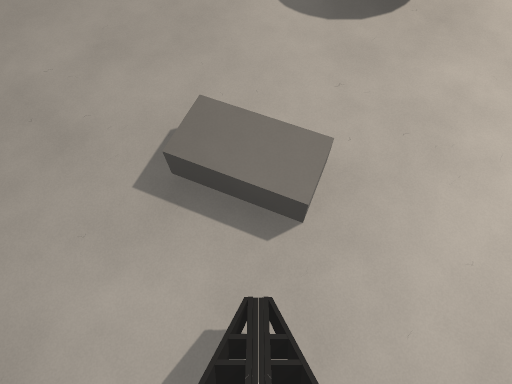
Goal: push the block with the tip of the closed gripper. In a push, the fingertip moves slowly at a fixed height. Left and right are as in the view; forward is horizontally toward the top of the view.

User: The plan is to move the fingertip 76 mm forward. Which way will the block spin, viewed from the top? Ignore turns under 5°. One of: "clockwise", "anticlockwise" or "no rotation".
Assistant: anticlockwise
